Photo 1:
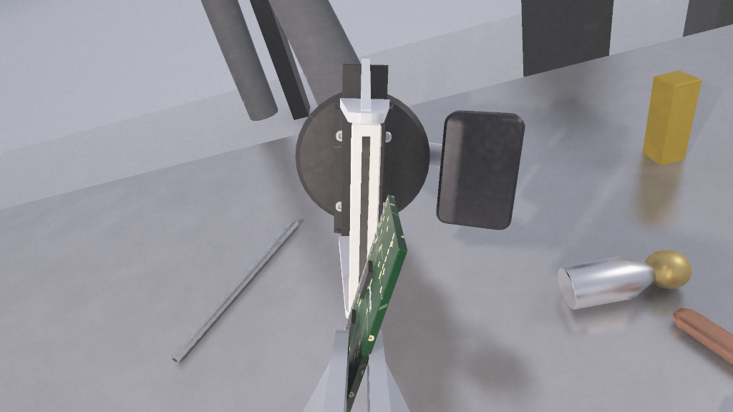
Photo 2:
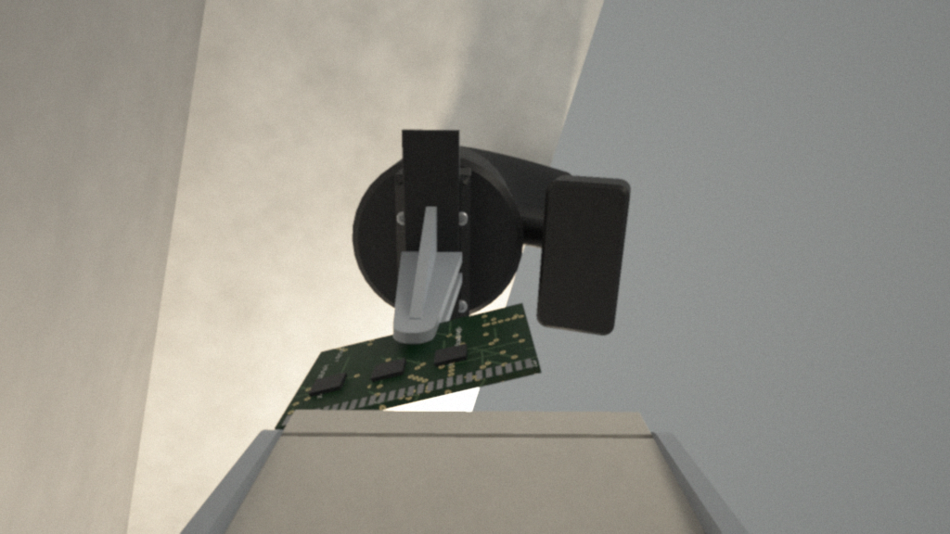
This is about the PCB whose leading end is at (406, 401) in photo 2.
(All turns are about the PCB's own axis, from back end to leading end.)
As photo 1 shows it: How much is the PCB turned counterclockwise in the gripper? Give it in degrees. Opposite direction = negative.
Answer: -15
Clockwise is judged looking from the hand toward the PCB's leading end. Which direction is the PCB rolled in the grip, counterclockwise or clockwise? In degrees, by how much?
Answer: Clockwise, 15 degrees
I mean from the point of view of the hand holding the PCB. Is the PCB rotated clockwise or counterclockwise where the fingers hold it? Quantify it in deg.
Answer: Clockwise, 15 degrees
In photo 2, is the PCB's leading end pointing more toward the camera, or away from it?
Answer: Toward
